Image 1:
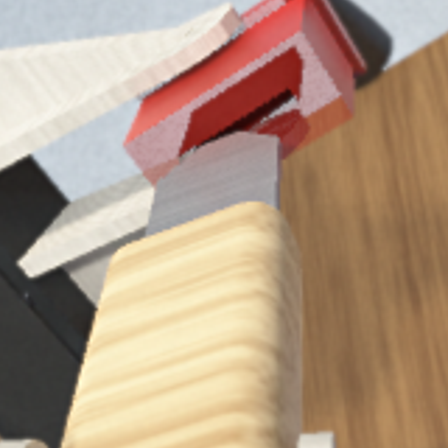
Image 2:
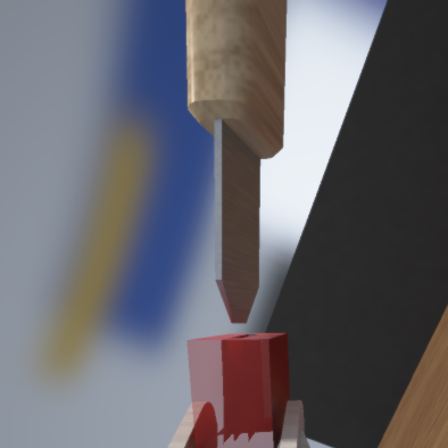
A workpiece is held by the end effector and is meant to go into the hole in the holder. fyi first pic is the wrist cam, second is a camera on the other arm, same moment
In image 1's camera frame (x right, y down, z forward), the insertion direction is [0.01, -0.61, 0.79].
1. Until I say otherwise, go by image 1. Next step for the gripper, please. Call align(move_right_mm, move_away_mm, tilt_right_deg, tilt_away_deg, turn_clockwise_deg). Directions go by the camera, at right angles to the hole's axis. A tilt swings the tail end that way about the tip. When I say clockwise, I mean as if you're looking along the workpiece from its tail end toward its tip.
align(1.9, -0.9, -3, -2, -11)
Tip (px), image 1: (221, 140)
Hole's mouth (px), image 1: (237, 131)
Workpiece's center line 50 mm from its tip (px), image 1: (197, 323)
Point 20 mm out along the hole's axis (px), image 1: (225, 184)
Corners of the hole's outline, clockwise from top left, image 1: (176, 158), (288, 87), (299, 104), (187, 174)
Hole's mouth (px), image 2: (245, 335)
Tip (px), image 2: (239, 323)
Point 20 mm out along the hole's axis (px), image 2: (240, 238)
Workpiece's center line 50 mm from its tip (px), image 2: (240, 53)
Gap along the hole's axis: 3 mm
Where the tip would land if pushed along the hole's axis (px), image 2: (239, 336)
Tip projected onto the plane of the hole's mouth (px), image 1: (223, 133)
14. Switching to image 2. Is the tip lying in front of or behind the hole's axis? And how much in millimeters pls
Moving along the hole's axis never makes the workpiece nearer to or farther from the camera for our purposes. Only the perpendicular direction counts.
In front, 2 mm
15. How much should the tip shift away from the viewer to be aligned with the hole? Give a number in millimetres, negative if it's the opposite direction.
2
